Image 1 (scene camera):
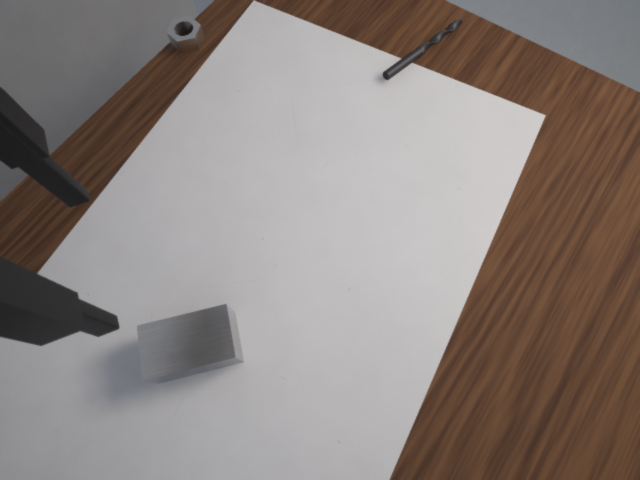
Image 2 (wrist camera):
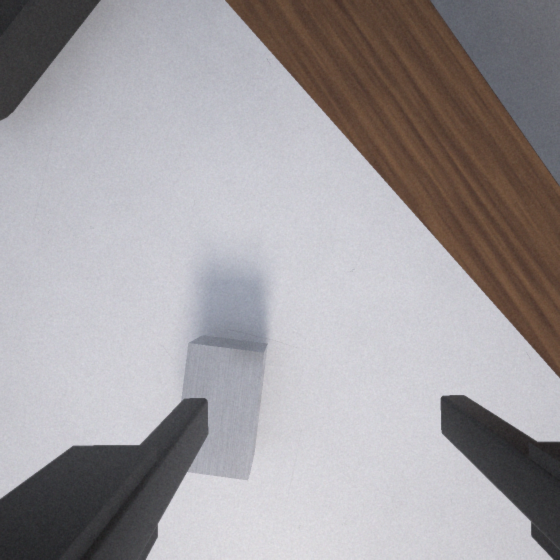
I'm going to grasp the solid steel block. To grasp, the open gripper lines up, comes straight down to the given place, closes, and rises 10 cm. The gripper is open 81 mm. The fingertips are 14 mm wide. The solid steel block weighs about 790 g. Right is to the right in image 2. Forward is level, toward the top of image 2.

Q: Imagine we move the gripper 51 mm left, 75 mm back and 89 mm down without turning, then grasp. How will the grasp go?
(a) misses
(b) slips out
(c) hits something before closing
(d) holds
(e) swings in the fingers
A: a
